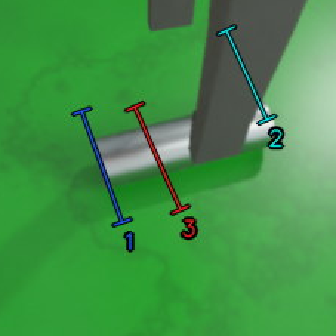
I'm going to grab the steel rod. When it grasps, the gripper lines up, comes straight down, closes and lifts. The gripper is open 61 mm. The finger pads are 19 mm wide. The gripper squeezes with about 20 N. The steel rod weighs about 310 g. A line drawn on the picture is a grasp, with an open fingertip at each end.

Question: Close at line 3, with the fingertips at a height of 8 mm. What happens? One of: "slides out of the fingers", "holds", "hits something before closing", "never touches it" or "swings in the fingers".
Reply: holds
